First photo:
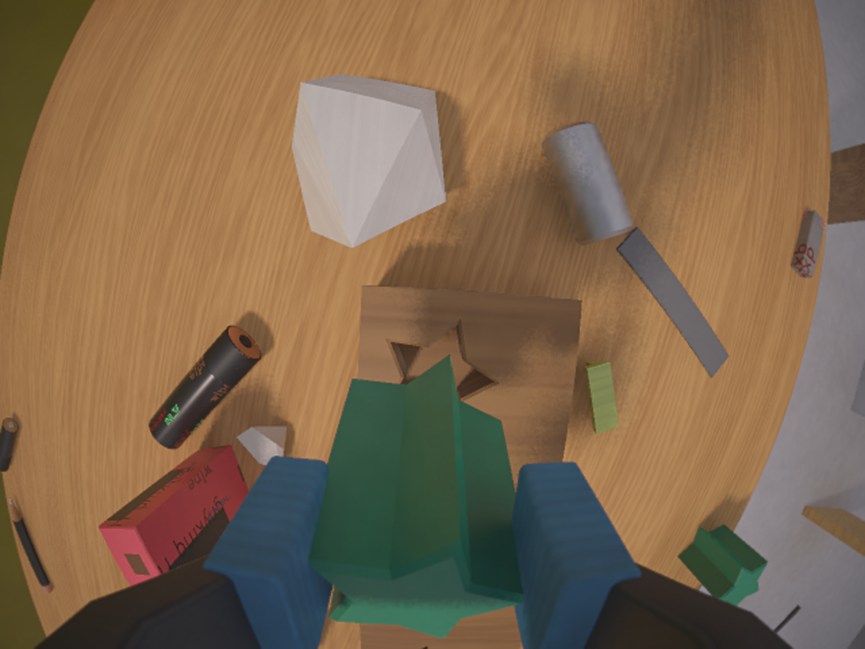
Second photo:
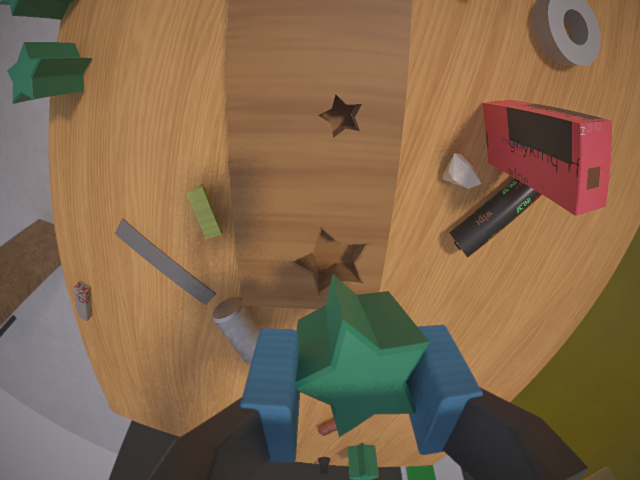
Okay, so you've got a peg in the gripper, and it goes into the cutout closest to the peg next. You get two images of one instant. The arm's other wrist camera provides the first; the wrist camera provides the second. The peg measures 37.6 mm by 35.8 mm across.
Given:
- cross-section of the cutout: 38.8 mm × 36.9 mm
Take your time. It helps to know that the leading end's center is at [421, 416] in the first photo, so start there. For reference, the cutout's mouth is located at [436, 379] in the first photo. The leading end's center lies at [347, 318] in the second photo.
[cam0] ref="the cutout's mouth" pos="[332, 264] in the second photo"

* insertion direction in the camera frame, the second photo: [0.00, -0.47, 0.88]
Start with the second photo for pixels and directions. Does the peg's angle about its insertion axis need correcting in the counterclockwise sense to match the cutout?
No.
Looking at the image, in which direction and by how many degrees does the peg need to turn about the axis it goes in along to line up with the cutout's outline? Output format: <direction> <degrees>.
clockwise 2.3
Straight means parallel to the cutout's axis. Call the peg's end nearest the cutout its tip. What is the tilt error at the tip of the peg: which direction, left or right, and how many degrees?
Left, 2.7°
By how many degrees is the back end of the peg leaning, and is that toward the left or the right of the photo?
2.7°, toward the right.
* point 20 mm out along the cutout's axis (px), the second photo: [333, 287]
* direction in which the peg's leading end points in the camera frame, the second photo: [-0.01, -0.11, 0.99]
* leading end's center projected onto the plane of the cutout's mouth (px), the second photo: [341, 264]
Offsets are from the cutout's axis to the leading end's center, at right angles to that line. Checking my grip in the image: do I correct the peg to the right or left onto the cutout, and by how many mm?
Left, 4.6 mm
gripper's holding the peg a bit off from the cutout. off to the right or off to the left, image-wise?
to the right
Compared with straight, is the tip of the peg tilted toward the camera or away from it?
The tip is tilted 21.1° away from the camera.
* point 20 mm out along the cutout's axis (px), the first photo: [437, 394]
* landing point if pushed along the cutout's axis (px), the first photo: [422, 379]
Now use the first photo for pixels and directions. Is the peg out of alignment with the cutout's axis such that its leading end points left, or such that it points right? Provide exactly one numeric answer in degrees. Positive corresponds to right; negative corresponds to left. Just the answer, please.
1.0
